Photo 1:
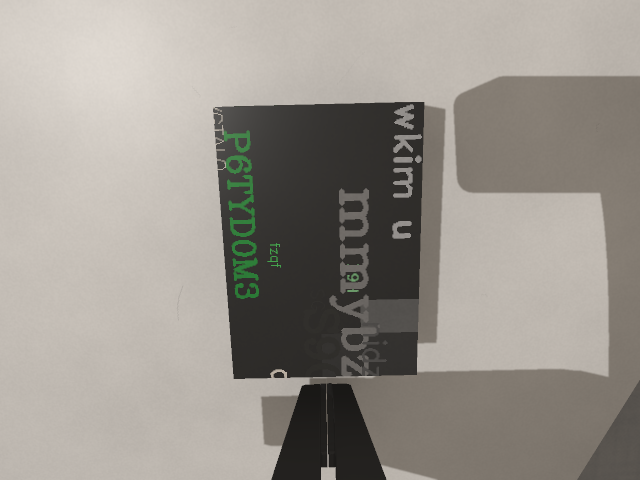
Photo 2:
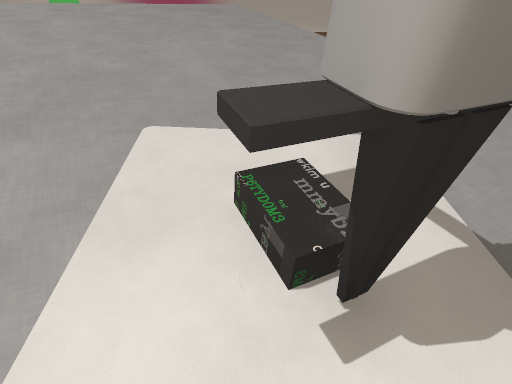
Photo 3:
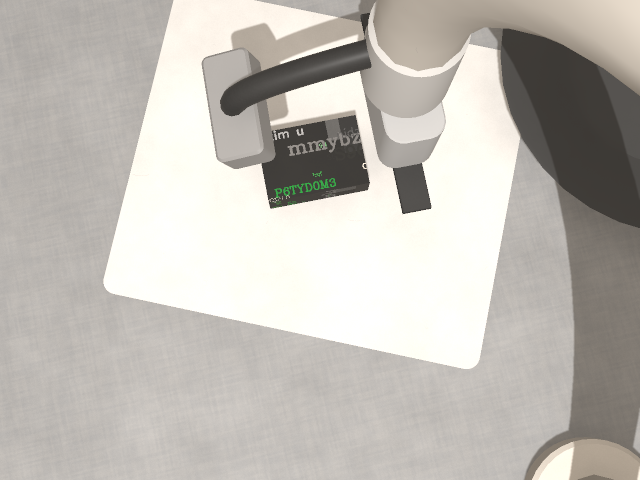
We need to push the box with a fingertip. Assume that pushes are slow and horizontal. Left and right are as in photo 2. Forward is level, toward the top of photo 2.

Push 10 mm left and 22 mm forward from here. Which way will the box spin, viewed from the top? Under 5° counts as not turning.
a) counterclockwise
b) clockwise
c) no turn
c
